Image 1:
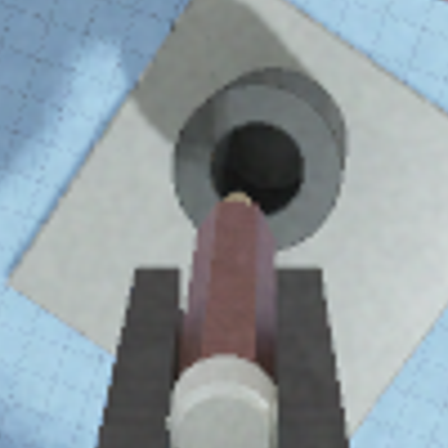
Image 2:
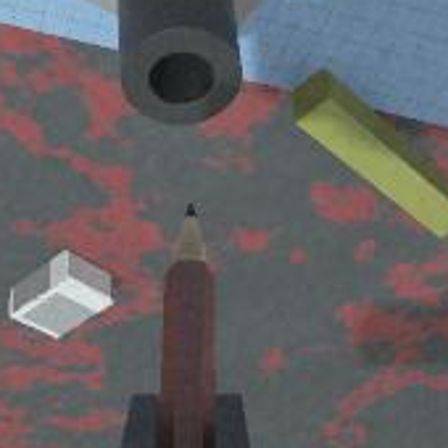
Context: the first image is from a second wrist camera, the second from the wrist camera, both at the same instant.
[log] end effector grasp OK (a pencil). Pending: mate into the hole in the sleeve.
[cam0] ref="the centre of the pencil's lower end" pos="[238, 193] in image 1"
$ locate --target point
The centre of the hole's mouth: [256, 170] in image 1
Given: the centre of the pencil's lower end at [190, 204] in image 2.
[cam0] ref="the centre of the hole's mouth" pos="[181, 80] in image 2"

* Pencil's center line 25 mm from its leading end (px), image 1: [235, 240]
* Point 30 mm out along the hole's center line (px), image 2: [189, 172]
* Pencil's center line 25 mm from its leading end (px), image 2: [189, 284]
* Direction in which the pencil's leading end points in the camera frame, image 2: [0.00, -0.83, 0.55]
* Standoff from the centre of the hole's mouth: 38.6 mm
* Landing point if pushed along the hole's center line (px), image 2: [181, 84]
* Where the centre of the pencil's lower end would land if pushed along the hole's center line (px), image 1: [257, 163]
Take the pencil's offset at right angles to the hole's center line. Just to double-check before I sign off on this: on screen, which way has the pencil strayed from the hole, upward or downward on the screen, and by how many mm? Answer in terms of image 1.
Upward, 1.2 mm
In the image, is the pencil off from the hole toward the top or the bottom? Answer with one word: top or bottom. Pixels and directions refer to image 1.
top
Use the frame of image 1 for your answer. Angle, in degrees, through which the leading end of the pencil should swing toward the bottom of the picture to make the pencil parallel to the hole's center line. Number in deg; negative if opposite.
7
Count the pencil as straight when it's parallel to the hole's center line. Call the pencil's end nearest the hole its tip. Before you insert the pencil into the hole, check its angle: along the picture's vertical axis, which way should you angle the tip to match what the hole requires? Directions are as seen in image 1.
Down
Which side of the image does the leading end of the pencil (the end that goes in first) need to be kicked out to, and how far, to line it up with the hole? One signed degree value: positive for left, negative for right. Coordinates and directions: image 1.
-4°
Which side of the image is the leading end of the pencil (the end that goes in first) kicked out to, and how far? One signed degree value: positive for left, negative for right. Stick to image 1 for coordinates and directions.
4°
